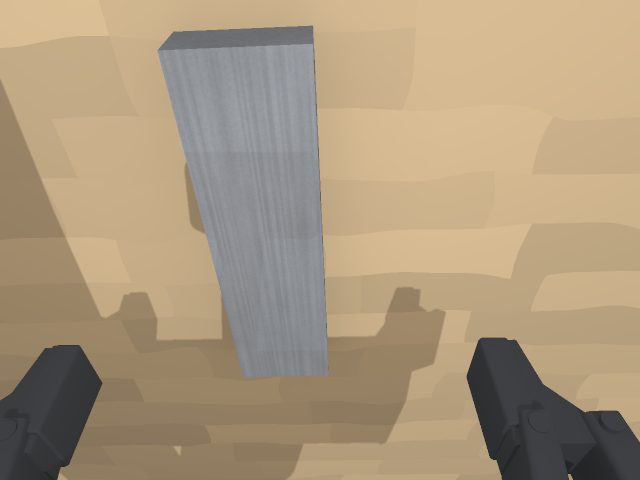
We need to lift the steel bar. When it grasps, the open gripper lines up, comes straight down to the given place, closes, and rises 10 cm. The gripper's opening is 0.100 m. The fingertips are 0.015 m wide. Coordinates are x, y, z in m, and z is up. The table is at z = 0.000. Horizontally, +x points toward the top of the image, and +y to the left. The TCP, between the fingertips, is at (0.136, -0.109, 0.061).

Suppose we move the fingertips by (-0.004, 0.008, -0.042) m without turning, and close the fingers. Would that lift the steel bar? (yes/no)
no

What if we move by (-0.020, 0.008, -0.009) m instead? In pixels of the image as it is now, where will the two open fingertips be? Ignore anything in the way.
(101, 378) and (424, 372)

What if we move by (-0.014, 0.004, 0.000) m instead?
(96, 393) and (448, 387)
